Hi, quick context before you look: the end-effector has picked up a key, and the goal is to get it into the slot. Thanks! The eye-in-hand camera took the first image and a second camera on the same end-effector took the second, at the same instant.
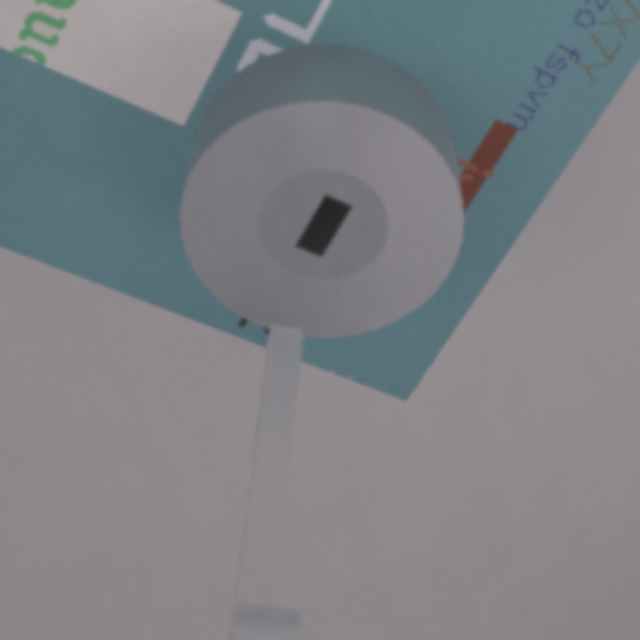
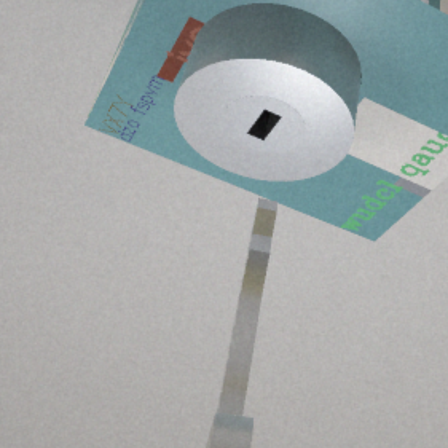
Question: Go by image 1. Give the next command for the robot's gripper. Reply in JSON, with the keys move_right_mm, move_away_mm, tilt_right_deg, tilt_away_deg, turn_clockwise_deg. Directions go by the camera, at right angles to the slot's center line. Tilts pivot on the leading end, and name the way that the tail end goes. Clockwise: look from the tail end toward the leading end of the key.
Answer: {"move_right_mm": 2.9, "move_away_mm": -1.4, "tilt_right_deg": 2, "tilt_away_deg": -5, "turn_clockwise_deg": 16}

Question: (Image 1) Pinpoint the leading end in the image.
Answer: (284, 334)

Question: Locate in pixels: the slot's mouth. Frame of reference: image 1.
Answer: (323, 226)

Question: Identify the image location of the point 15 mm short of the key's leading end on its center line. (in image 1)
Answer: (269, 471)

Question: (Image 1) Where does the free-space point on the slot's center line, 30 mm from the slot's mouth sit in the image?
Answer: (315, 449)

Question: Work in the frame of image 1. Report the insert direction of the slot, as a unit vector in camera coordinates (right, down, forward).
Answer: [-0.09, -0.51, 0.85]

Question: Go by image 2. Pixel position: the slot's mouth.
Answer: (264, 124)

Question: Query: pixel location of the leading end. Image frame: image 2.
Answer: (267, 204)

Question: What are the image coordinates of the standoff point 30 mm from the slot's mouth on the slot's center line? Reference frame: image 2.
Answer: (221, 310)

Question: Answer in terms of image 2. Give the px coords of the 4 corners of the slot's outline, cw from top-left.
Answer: (264, 108), (282, 116), (263, 140), (246, 133)

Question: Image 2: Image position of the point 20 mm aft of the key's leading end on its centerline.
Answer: (243, 338)

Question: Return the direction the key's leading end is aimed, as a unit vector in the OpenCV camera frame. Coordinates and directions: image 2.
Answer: [0.05, -0.69, 0.73]

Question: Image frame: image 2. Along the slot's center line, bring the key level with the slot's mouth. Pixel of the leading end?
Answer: (284, 121)

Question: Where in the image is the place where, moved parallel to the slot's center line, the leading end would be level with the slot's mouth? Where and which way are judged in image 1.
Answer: (291, 237)
